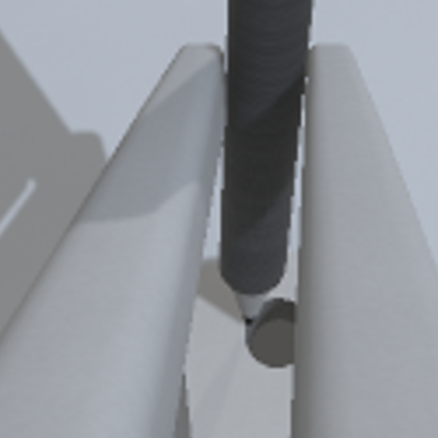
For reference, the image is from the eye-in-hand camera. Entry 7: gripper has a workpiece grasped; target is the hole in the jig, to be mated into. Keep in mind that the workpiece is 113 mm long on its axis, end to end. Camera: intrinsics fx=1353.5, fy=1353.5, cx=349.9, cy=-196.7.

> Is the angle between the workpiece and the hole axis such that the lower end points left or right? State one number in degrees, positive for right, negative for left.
-3

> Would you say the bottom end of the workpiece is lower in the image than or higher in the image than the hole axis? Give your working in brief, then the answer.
Lower end at (248, 322), hole at (277, 332)
Gap along the axis ≈ 1.2 mm
Pushed straight in, it lands at (248, 323)
Its miss has a component of 8.9 px up in the image
Scale that way ≈ 6.95 px/mm
Offset = 8.9 / 6.95 = 1.3 mm
=> Higher

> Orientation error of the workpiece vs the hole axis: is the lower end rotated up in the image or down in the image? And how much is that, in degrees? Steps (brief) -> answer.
Lower end at (248, 322)
50 mm back along its center line: (261, 141)
If it were straight, that would be at (237, 280)
The difference has a component of 143.6 px up in the image
At about 8.31 px/mm, that's 143.6 / 8.31 = 17.3 mm
Its top leans asin(17.3 / 50) = 20° that way, so its lower end points down in the image
=> 20° down

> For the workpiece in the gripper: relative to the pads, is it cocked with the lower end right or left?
Left
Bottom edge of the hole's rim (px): (276, 368)
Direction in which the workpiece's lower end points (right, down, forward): [-0.08, 0.73, 0.68]
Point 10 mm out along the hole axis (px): (276, 326)
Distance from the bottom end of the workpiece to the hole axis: 4.6 mm
